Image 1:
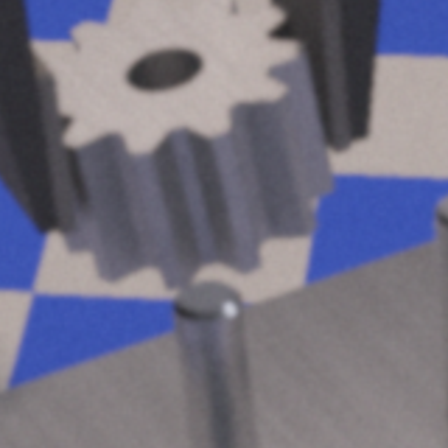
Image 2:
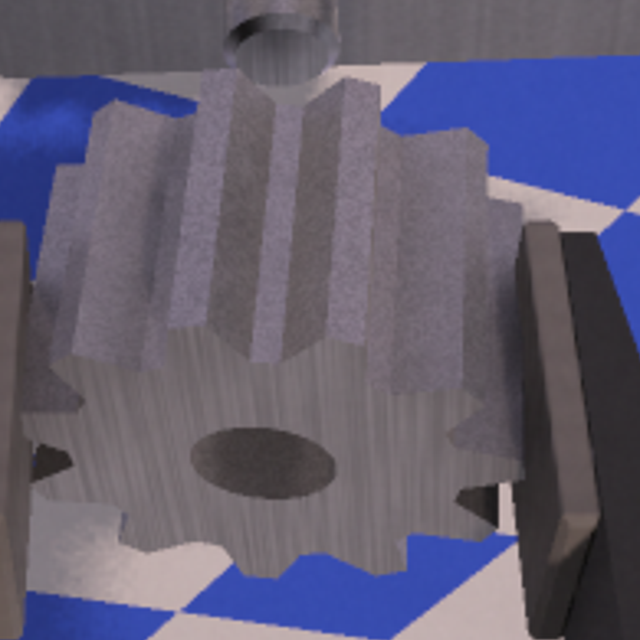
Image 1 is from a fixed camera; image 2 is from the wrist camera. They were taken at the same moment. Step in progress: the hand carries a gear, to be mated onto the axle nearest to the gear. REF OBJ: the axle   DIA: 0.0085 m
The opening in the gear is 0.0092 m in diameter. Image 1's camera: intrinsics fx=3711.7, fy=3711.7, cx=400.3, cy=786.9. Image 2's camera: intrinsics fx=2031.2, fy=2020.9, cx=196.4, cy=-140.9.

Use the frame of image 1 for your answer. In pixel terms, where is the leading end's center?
(198,207)

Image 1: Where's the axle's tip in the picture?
(206,296)

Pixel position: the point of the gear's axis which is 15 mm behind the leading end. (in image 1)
(171,97)

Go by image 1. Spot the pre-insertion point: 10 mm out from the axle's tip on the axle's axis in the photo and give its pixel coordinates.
(197,223)

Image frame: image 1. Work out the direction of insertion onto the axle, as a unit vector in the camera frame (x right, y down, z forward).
[0.07, 0.75, 0.65]

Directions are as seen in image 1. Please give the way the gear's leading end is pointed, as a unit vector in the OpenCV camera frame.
[0.17, 0.72, 0.68]

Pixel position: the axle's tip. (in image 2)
(281,58)

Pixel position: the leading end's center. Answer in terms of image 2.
(286,213)

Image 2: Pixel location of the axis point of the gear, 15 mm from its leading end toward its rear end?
(268,410)

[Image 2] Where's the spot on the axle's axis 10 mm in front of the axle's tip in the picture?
(285,171)

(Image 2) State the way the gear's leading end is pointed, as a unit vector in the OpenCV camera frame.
[0.11, -0.72, 0.69]

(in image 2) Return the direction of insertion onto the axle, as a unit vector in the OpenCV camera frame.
[0.00, -0.72, 0.69]

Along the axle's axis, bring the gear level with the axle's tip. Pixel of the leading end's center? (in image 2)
(281,66)

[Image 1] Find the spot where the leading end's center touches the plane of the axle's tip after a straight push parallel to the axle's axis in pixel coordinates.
(209,299)

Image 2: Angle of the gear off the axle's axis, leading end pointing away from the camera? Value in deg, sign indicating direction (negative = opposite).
0.5

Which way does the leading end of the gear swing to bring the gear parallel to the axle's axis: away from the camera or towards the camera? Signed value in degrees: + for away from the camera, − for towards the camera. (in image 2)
-0.5

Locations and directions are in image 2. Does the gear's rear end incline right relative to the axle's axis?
no

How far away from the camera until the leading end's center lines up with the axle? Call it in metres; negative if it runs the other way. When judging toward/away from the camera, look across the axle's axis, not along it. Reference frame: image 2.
-0.001
